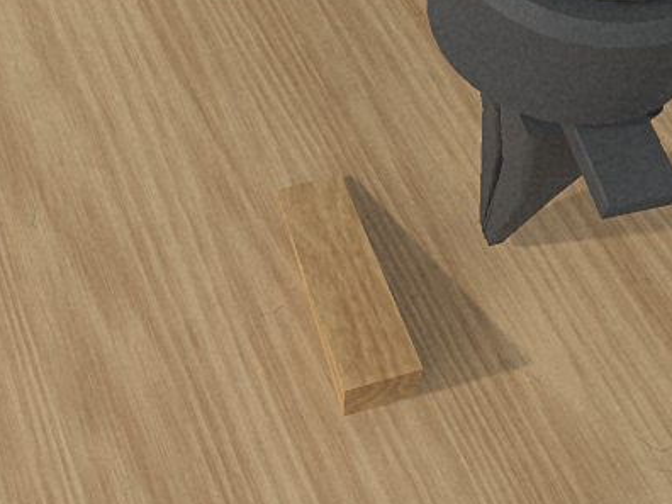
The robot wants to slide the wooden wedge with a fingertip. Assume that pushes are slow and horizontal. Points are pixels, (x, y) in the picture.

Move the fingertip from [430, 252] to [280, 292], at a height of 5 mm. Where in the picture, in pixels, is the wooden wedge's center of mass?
[352, 308]

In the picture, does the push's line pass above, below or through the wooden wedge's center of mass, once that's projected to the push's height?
Above it

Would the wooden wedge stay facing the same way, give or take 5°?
No
